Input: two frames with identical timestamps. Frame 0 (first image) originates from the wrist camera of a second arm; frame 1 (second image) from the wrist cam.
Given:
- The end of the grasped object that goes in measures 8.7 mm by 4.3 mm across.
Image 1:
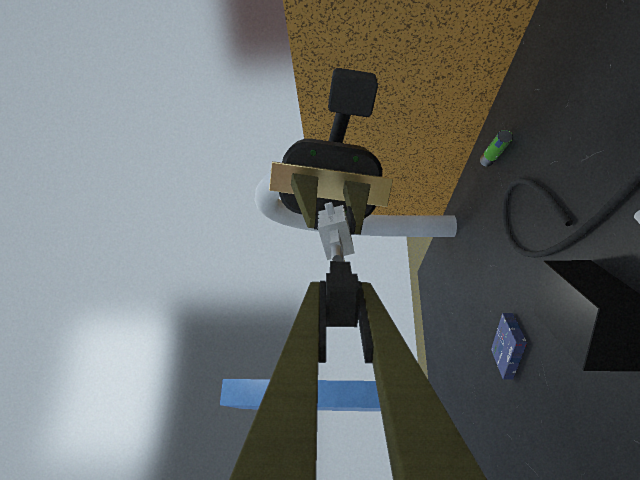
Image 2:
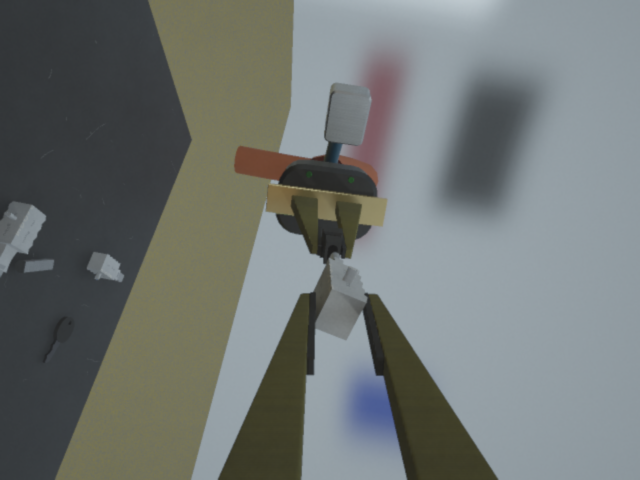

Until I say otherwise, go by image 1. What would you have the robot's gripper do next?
Twist the grasped object 16 deg counterclockwise, as seen from its back end. Then guide it straight in.
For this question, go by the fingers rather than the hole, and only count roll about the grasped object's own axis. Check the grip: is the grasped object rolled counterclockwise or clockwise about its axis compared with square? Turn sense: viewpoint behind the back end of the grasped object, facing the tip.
clockwise
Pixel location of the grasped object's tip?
(338, 264)
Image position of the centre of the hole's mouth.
(339, 275)
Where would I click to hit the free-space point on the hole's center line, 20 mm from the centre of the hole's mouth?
(337, 254)
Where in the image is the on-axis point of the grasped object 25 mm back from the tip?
(336, 241)
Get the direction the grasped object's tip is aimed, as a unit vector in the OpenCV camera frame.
[-0.01, 0.36, -0.93]
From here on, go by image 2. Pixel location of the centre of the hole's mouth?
(332, 253)
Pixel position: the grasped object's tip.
(333, 260)
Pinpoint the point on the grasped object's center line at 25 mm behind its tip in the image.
(335, 281)
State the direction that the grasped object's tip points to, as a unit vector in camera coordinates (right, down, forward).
[0.00, -0.29, 0.96]
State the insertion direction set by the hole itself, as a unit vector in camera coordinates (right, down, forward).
[0.00, -0.29, 0.96]
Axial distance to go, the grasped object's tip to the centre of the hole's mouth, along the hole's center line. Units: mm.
10.0 mm
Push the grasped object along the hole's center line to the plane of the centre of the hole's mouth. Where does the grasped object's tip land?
(332, 253)
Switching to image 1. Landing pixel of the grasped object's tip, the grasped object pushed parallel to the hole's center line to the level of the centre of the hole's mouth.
(339, 275)
